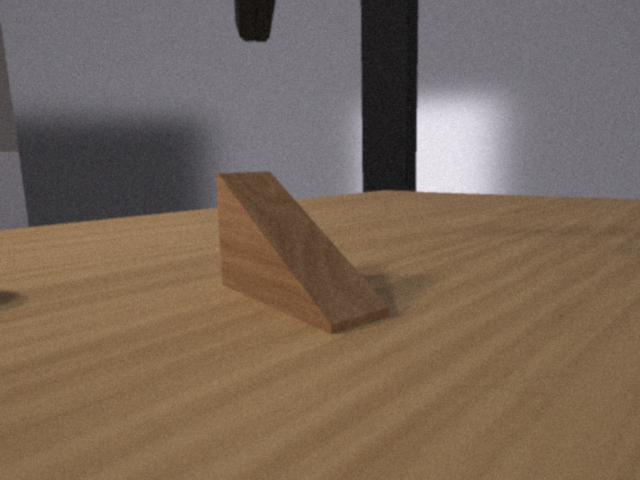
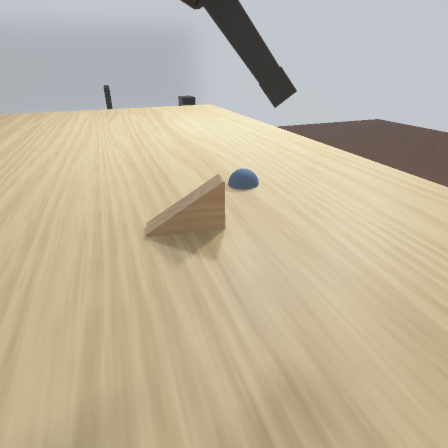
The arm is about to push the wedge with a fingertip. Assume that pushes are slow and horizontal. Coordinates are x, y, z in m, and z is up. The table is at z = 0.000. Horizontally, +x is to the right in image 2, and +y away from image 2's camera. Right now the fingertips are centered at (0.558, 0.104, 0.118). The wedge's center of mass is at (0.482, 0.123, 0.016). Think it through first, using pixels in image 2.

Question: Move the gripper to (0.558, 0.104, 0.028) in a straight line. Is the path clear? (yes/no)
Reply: Path of the gripper's tip: (285, 99) to (278, 206)
Height above the table: 0.118 m to 0.028 m
Nothing is in the way.
Answer: yes
